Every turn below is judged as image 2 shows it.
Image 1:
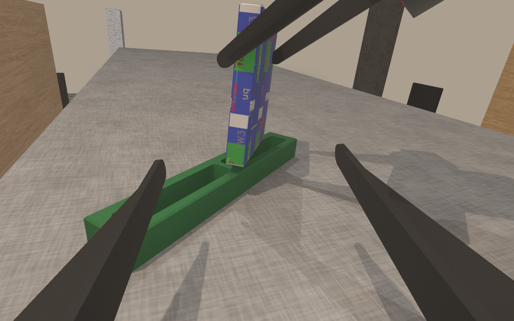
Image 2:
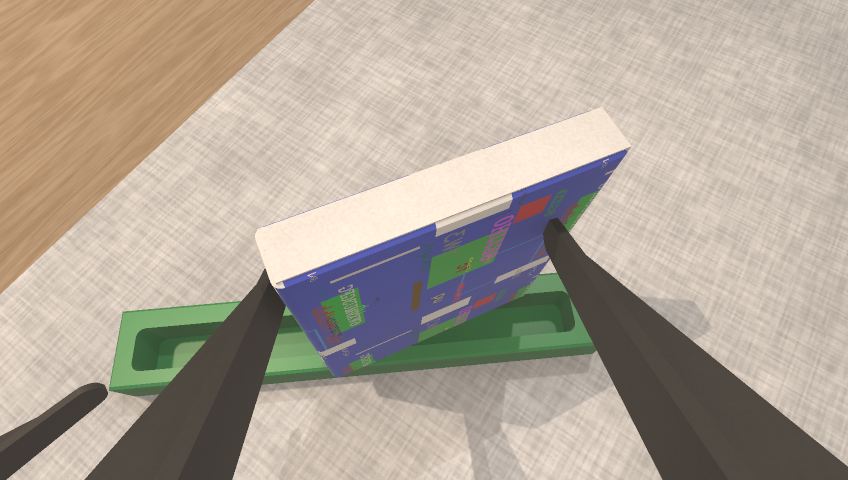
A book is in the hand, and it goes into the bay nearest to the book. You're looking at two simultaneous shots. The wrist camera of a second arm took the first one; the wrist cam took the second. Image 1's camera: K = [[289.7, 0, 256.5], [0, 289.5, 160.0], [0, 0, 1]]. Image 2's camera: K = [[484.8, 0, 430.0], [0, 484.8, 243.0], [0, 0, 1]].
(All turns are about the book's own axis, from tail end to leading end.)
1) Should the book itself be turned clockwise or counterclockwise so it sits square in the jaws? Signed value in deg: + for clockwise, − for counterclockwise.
+19.8

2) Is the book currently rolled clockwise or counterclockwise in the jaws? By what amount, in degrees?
19.8 deg counterclockwise

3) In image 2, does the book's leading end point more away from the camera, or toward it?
away
